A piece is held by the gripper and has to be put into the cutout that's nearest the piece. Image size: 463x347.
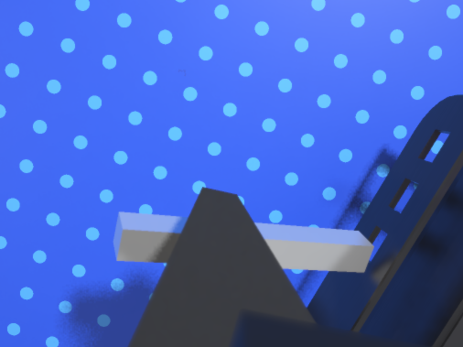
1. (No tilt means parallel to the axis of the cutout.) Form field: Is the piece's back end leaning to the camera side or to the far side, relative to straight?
The back end leans 16° to the camera side.
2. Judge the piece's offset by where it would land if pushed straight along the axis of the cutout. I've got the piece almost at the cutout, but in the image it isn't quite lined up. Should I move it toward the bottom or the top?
top
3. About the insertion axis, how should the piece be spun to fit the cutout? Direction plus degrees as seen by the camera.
CCW 10°
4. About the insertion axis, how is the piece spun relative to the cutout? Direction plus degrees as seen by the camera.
CW 10°
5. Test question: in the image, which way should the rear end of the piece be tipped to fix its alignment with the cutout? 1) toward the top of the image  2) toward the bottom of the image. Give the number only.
1
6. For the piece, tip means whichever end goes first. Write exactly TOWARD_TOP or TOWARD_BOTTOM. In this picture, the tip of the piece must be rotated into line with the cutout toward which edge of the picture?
TOWARD_BOTTOM
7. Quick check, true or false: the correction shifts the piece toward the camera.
False
